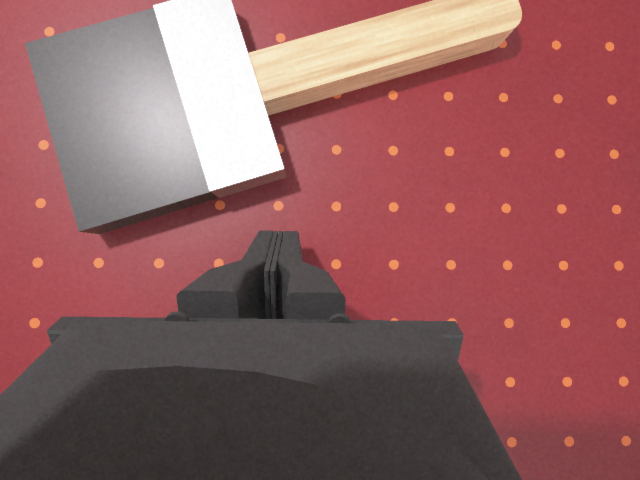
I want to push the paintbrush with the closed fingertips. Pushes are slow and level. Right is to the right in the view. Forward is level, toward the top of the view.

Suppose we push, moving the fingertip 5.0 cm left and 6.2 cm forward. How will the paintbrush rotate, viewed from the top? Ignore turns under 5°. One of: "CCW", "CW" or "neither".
CW
